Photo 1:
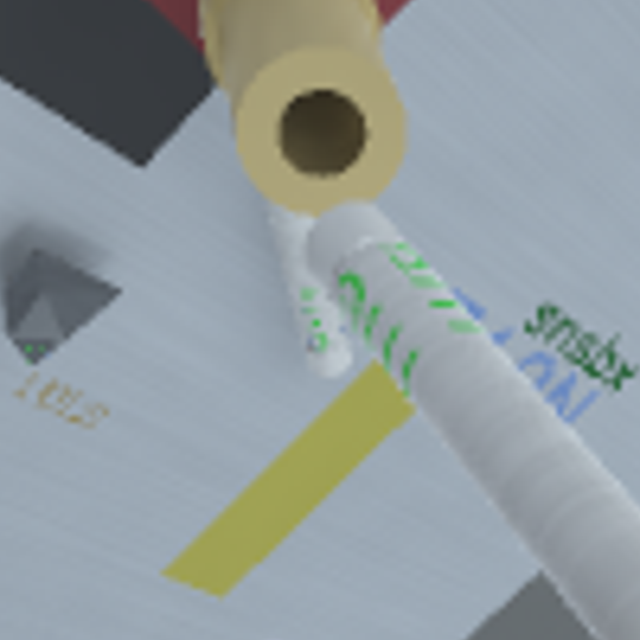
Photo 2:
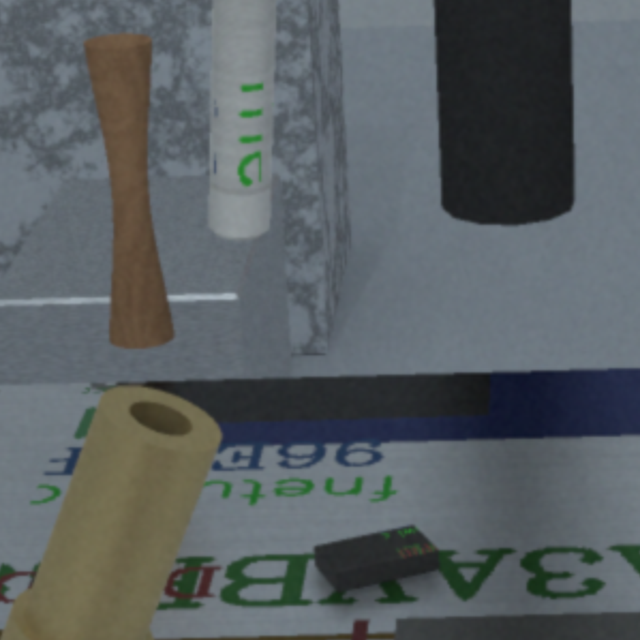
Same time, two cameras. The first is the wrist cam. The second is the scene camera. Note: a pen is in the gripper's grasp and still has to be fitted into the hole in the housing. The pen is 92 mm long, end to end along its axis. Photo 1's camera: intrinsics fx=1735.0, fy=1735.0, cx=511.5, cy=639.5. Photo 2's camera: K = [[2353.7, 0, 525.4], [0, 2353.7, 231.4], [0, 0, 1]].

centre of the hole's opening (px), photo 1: (322,134)
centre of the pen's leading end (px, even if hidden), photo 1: (343,240)
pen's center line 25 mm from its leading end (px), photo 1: (445,363)
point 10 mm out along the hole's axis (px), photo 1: (330,162)
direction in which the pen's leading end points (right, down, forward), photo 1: [-0.45, -0.62, 0.64]
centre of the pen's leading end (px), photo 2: (239,230)
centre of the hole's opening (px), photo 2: (161,418)
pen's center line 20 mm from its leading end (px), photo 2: (241,114)
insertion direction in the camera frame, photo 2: [-0.37, 0.88, 0.30]
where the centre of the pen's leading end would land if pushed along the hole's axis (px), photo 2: (168,419)
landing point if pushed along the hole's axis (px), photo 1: (311,130)
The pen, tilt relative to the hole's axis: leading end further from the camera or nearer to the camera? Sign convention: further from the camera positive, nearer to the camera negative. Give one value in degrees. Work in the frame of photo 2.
6
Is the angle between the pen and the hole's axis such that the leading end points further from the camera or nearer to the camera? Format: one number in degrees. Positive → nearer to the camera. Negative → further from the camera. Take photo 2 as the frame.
-6
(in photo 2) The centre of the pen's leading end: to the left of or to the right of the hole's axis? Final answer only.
right
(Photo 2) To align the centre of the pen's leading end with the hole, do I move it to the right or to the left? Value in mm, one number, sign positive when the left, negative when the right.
1.2
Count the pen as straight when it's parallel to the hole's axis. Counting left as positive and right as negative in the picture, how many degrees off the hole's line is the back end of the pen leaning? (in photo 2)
17°
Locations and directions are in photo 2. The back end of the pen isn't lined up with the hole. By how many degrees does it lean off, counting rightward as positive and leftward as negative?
-17°
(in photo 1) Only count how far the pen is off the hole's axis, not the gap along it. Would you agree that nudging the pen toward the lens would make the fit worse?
Yes
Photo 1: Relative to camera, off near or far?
Near
